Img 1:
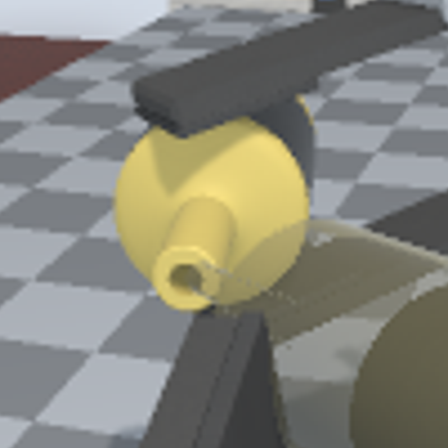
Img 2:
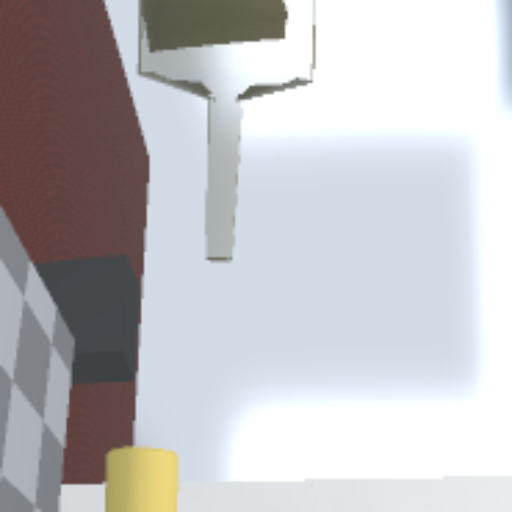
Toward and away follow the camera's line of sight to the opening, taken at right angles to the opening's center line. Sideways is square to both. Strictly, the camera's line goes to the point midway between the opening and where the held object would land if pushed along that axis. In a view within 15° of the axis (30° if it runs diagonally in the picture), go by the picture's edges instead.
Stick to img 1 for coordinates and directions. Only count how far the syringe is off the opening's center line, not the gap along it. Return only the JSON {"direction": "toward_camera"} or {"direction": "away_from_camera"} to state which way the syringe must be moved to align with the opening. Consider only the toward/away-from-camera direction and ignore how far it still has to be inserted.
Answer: {"direction": "away_from_camera"}

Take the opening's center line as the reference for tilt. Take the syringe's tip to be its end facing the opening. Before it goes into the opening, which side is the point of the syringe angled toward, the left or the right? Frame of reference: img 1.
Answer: It's angled toward the left.

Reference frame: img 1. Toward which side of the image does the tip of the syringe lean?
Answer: Left

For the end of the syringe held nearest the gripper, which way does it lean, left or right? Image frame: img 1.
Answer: right

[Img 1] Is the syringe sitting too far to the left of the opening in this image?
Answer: No

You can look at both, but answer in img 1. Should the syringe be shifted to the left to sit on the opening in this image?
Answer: Yes

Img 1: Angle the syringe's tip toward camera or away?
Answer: toward
